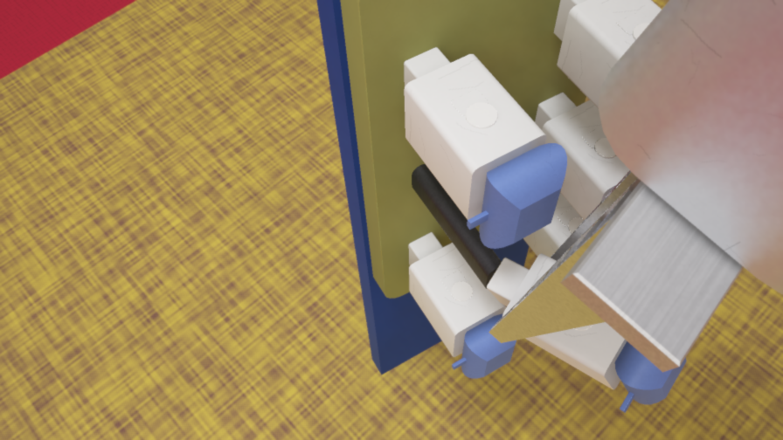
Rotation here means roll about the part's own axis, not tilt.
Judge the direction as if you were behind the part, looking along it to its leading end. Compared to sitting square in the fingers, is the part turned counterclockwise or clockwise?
counterclockwise

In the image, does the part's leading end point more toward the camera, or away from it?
away

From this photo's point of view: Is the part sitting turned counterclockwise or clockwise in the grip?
counterclockwise

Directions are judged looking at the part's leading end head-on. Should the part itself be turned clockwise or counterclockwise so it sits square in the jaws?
counterclockwise

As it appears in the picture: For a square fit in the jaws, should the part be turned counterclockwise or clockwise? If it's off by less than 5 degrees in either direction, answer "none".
clockwise
